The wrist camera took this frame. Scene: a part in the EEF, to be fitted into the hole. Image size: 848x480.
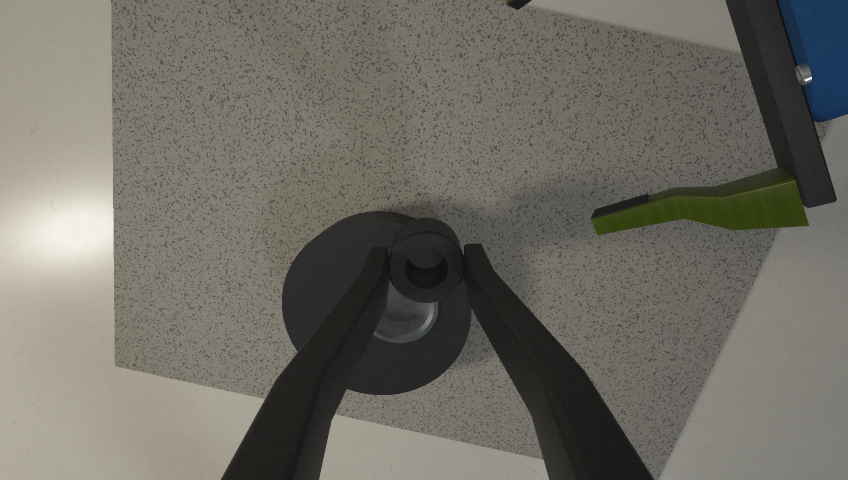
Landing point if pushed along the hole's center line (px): (426, 245)
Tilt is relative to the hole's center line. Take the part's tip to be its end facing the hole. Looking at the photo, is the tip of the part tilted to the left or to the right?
To the left.
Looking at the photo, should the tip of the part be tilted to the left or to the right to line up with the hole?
To the right.
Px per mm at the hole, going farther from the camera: 1.7
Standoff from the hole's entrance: 9.4 mm
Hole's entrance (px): (397, 306)
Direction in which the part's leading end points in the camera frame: [-0.01, -0.30, 0.95]
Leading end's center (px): (425, 250)
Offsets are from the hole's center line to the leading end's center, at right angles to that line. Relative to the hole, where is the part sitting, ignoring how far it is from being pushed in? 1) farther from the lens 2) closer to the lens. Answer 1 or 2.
2
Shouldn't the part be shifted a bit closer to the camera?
No
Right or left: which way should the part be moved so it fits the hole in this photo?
left
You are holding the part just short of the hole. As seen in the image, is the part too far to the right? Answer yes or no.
Yes
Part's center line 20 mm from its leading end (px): (426, 265)
